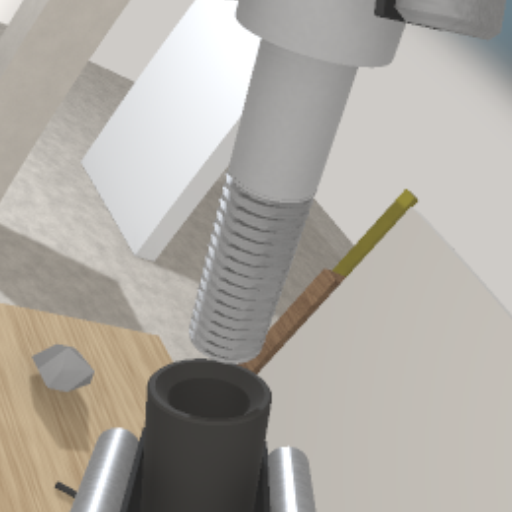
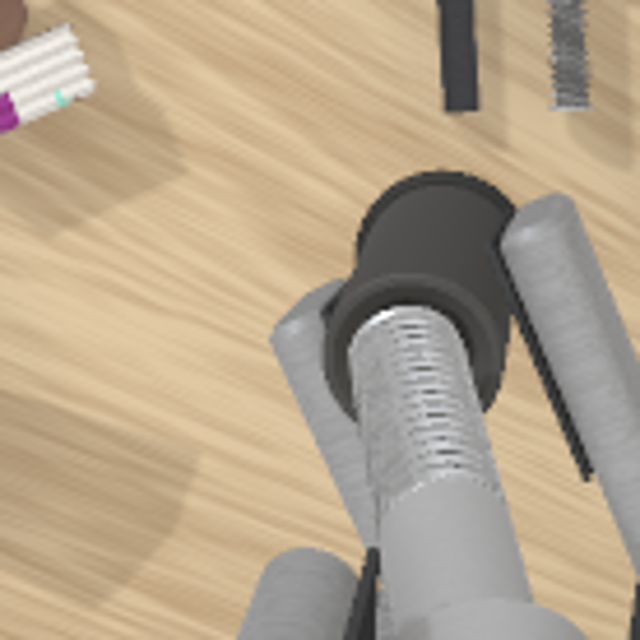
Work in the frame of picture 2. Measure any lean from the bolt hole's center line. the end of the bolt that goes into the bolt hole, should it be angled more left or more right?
right
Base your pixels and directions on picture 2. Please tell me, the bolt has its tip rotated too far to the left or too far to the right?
Too far to the left.
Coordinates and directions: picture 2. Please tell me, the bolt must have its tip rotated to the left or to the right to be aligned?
To the right.
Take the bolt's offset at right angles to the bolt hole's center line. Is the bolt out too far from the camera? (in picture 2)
No
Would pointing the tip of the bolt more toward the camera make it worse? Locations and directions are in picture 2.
Yes
